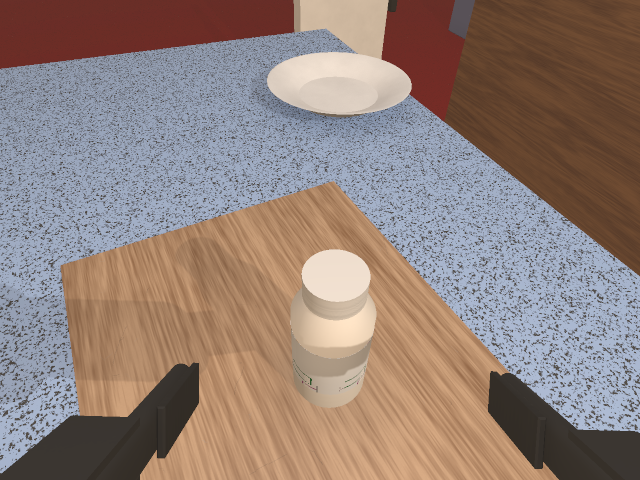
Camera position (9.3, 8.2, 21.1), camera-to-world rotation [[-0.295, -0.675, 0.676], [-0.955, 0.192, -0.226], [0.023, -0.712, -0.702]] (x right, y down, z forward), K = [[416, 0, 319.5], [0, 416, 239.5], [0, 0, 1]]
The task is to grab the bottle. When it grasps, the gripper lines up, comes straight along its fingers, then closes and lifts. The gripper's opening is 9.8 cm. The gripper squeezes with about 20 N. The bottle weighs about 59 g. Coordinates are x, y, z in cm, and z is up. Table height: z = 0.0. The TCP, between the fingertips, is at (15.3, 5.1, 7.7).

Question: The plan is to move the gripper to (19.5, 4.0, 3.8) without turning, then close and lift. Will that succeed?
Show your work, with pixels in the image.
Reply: Open fingertips: (229, 335) and (434, 341)
Their height above the table: 3.8 cm
Way in: clear.
The fingers overlap it by 2.7 cm from their tips.
Width at the pads: 3.8 cm
Once gripped, the pads press on it head-on.
Weight: about 59 g
Center of mass: (331, 335)
The pads can hold that.
Answer: Yes.

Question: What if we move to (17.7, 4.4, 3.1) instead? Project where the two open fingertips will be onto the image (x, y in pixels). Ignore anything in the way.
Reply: (228, 376) and (442, 382)

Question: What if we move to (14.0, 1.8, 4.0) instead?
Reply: (305, 433) and (551, 440)
